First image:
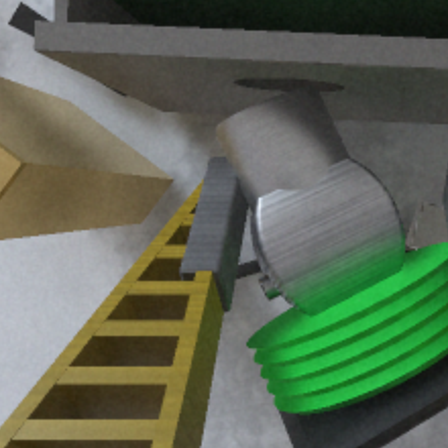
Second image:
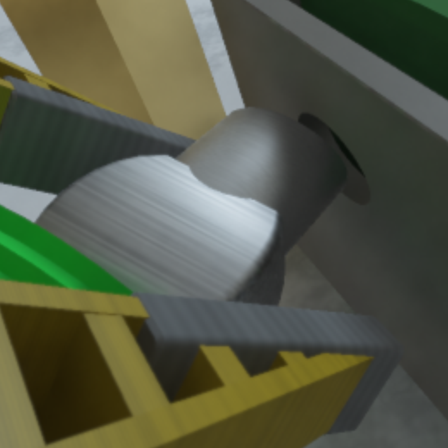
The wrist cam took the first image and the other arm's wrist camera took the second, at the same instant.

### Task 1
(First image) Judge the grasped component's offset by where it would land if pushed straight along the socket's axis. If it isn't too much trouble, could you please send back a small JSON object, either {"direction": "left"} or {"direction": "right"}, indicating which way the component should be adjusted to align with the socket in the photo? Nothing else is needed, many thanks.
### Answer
{"direction": "right"}
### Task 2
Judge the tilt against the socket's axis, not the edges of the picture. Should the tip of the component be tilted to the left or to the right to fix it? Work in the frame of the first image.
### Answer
The tip should be tilted to the right.
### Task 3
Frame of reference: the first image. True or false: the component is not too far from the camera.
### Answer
True
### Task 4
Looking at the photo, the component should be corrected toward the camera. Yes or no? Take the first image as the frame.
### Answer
No
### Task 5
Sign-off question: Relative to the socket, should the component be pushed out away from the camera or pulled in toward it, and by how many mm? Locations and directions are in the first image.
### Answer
Out away from the camera, 2 mm
